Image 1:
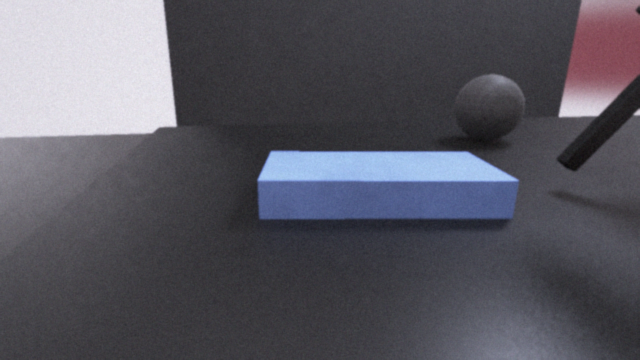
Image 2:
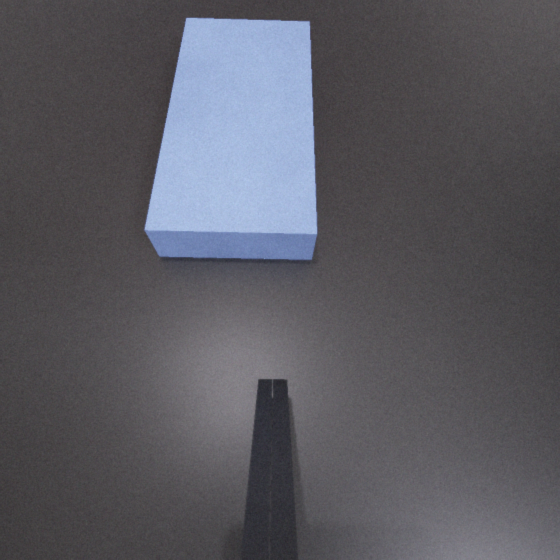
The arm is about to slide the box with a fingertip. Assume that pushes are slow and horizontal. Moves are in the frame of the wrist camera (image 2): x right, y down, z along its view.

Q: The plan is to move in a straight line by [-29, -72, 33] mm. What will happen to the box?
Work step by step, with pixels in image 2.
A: The push goes from [272, 392] to [203, 193].
In image 2, it goes mostly up.
The center of mass is at [242, 126]. Projected to the push's height, it's at [241, 117].
The push's line passes left of the center of mass.
Pushing up, left of the center of mass, turns it clockwise.
Answer: It slides, and turns clockwise by about 5° (seen from above).

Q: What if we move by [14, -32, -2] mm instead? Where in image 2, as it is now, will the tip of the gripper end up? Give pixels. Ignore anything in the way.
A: [315, 294]

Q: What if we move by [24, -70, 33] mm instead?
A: [331, 196]
